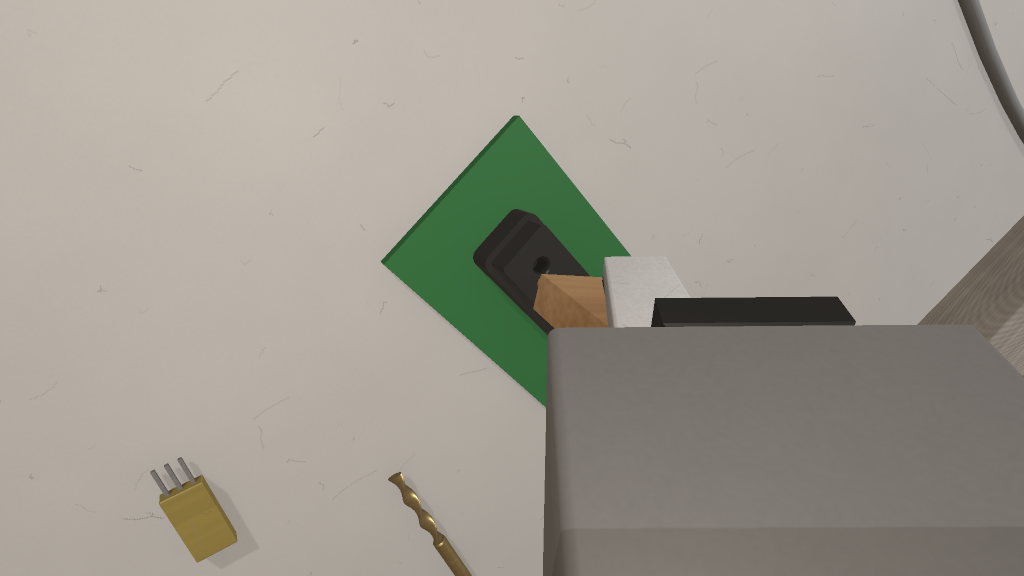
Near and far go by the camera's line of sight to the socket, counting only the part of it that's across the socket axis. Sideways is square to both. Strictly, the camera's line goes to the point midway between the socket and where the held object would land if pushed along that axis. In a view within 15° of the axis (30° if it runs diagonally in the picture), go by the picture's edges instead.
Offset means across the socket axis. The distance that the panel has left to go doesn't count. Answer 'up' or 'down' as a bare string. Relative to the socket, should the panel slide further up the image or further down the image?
down
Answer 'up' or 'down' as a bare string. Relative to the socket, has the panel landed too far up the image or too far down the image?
up
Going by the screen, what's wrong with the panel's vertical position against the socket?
It's high
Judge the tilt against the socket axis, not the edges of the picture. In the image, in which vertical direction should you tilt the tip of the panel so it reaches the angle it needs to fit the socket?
Down
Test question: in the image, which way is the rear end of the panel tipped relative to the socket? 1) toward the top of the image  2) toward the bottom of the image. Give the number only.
2
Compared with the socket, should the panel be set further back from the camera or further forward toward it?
Further back
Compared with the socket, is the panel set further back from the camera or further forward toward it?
Further forward
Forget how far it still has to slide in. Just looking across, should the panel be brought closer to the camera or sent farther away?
farther away
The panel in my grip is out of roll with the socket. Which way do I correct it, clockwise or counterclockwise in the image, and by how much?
Clockwise, by 37°.
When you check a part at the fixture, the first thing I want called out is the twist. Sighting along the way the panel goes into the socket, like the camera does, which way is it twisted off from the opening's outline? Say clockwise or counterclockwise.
counterclockwise
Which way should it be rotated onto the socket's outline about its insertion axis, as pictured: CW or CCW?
CW
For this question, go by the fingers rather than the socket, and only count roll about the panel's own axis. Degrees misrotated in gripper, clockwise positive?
+18°
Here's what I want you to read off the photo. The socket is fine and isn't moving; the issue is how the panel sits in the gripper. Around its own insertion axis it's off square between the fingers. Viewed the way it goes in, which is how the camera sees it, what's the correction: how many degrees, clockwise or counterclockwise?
18 degrees counterclockwise
